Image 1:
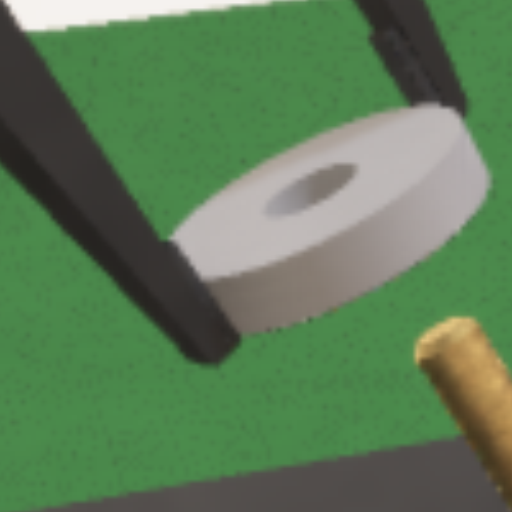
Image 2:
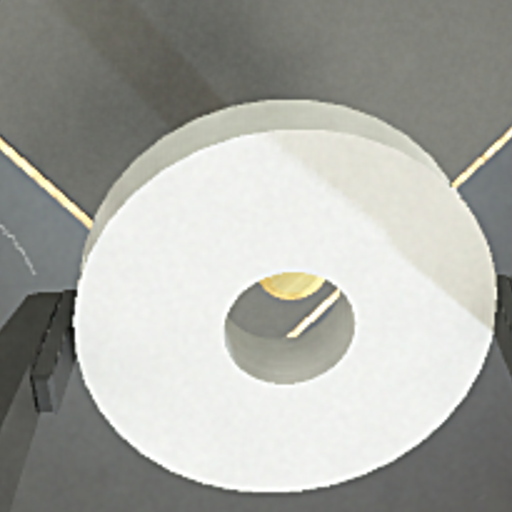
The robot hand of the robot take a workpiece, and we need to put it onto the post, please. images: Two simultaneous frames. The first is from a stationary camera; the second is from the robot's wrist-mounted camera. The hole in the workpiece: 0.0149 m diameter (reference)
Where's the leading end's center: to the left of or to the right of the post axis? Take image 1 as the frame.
left
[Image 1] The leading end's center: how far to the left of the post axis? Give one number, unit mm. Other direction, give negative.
5.6
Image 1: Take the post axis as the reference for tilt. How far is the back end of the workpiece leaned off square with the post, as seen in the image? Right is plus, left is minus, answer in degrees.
4°
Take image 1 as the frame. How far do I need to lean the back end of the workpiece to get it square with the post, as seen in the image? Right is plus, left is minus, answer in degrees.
-4°
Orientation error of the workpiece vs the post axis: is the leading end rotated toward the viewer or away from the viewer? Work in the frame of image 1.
away
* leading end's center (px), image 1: (341, 247)
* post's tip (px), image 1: (439, 330)
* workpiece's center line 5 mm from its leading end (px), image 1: (325, 217)
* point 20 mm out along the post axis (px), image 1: (367, 214)
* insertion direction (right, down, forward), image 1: [0.49, 0.82, 0.30]
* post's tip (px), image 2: (294, 268)
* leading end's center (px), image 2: (279, 287)
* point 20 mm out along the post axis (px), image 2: (316, 323)
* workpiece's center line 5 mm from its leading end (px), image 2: (284, 308)
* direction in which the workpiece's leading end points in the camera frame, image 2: [-0.10, -0.47, 0.88]
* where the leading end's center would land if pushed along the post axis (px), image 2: (264, 242)
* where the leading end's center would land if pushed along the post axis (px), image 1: (405, 348)
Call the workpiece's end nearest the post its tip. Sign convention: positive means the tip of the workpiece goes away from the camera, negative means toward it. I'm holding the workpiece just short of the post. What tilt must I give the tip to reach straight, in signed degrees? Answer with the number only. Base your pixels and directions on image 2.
8
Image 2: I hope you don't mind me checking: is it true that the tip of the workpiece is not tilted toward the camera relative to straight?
No
